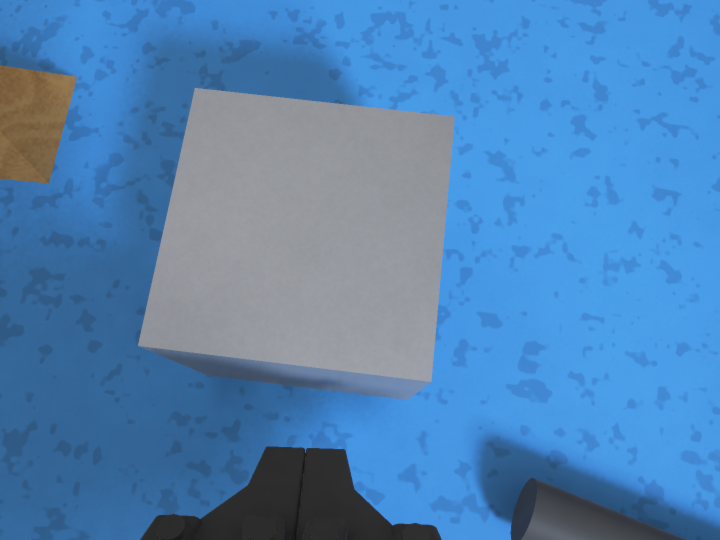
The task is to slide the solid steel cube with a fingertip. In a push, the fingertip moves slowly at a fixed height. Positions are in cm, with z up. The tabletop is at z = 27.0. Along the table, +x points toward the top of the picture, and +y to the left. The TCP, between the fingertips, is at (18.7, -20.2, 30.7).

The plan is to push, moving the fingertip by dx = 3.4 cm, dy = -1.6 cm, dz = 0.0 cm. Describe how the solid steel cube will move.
It slides, and turns counterclockwise by about 20° (seen from above).

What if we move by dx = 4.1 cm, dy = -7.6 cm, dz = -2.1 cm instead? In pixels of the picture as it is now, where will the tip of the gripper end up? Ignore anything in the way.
(615, 305)

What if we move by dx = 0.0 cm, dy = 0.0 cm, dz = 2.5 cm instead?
(294, 489)

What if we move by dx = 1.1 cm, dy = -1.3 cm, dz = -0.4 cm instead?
(371, 424)

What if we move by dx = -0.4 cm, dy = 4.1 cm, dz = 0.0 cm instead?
(103, 500)

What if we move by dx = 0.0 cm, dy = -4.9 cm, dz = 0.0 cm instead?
(548, 479)
